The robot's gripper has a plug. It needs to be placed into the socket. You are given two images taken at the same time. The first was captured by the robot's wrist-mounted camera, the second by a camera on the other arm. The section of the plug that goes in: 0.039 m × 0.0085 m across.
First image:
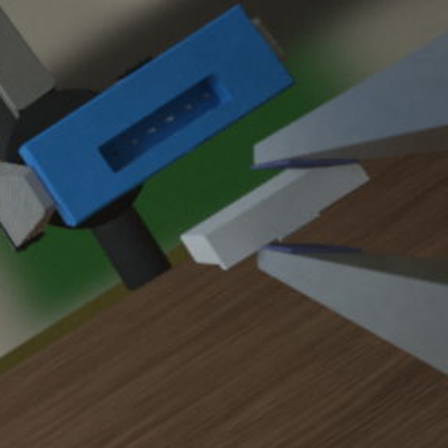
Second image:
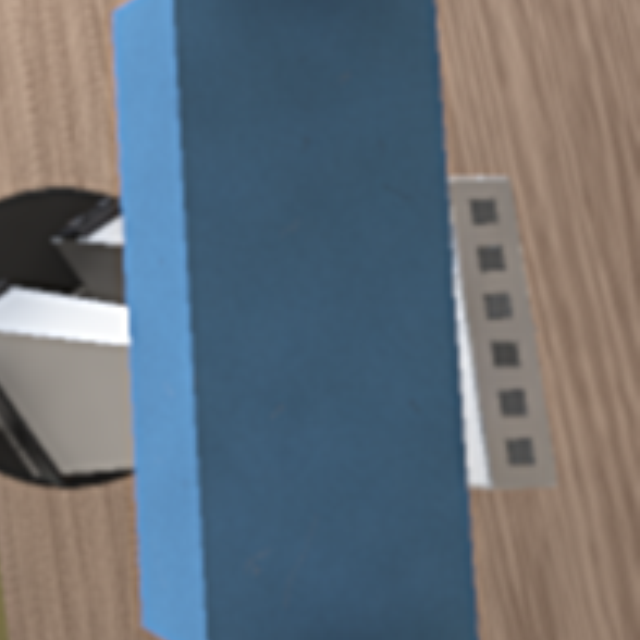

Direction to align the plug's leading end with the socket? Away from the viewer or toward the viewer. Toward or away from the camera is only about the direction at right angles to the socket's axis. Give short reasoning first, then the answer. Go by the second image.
The second image: leading end at (501, 330), socket at (265, 312)
The first image: leading end at (249, 211), socket at (164, 123)
Let g be the gap along the axis, d the offset away from the second image's camera, and s the offset downward in the second image
s ≈ 2.3 mm
In the second image it looks -25.0 mm out along the axis: 0.48 g - 0.88 d + 0.01 s = -25.0
In the first image it looks 31.2 mm across the axis (down is positive): 0.99 d - 0.15 s = 31.2
Solving: g = 6.3 mm, d = 31.9 mm
=> toward
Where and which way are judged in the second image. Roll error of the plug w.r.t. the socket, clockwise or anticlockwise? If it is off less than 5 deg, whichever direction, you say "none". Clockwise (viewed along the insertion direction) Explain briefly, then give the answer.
Across its leading end, its midline runs from (478, 176) to (526, 489)
Matched to the socket, that would run from (482, 176) to (521, 489)
So it's rolled about 2° clockwise
=> none
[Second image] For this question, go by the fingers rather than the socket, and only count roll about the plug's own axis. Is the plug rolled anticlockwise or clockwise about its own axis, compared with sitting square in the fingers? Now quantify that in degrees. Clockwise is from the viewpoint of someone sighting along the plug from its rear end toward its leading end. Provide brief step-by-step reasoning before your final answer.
Across its leading end, its midline runs from (478, 176) to (526, 489)
Square in the fingers, that would run from (401, 202) to (605, 462)
So it's rolled about 31° anticlockwise
=> anticlockwise, 31 deg
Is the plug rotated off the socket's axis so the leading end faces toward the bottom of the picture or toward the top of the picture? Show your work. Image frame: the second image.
Leading end at (501, 330)
10 mm back along its center line: (441, 335)
If it were straight, that would be at (443, 329)
The difference has a component of 5.3 px toward the bottom of the picture
At about 7.5 px/mm, that's 5.3 / 7.5 = 0.7 mm
Its rear end leans asin(0.7 / 10) = 4° that way, so its leading end points toward the top of the picture
=> up
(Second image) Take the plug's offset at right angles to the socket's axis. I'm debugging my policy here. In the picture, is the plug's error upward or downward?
Downward
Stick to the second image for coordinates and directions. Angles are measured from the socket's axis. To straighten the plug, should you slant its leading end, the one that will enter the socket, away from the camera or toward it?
toward
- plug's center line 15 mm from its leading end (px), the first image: (283, 208)
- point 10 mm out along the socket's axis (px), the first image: (177, 116)
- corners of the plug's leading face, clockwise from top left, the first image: (179, 236), (300, 160), (319, 187), (197, 263)
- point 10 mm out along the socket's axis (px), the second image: (222, 313)
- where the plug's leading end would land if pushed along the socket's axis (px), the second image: (541, 330)
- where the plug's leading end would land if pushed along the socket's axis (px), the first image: (238, 211)
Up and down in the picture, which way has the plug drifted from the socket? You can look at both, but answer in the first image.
Down
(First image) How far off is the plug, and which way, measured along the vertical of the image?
28.4 mm toward the bottom
